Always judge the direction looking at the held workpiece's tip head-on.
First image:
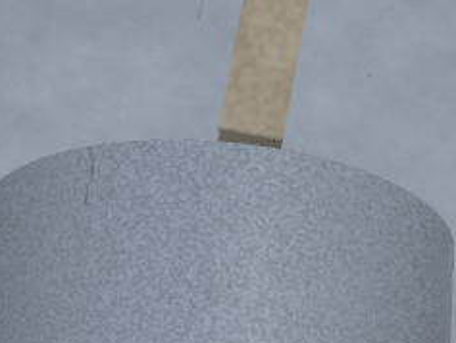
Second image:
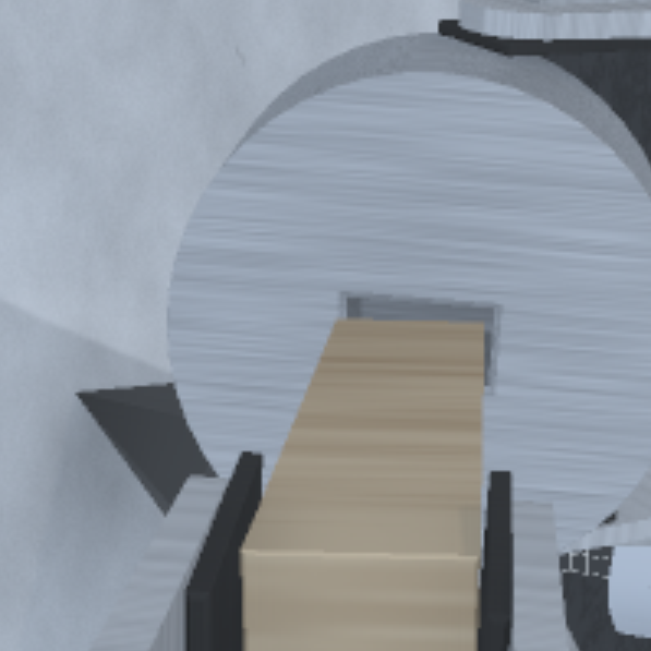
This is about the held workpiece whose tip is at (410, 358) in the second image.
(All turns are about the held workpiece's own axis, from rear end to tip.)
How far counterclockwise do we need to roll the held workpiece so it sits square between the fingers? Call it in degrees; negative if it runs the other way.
2.9
